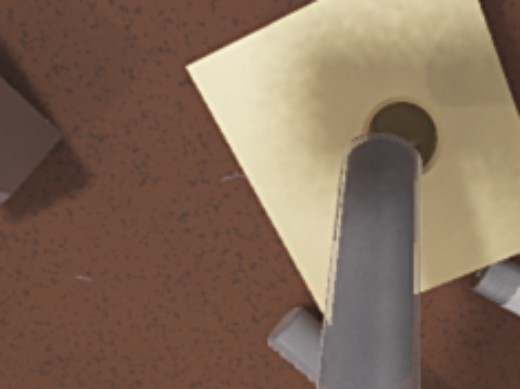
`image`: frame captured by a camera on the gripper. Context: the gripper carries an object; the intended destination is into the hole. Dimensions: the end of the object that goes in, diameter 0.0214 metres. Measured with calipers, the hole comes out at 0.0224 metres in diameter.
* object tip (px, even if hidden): [381, 161]
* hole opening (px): [402, 139]
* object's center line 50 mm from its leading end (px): [372, 320]
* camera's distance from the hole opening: 20.4 cm
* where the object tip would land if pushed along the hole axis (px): [387, 139]
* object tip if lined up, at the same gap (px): [399, 161]
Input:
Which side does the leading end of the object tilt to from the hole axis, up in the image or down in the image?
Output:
up
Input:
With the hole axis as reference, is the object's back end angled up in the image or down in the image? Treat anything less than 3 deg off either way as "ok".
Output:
down
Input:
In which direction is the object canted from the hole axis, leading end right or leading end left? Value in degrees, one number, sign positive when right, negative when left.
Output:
0
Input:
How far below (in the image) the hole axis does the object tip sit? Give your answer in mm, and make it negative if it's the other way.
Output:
0
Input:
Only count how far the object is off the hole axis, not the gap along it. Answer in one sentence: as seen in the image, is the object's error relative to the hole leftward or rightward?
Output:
Its error is leftward.
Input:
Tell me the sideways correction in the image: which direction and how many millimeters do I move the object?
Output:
Right, 5 mm
